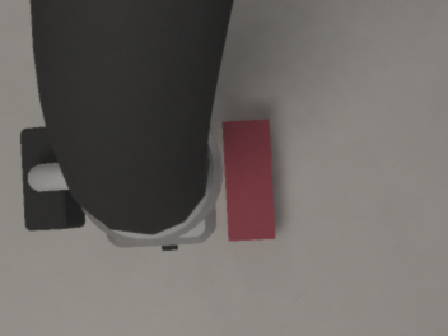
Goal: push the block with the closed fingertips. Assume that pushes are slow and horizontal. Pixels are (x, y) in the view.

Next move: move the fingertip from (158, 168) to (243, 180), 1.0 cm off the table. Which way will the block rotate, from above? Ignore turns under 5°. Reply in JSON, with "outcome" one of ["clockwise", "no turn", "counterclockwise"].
{"outcome": "no turn"}
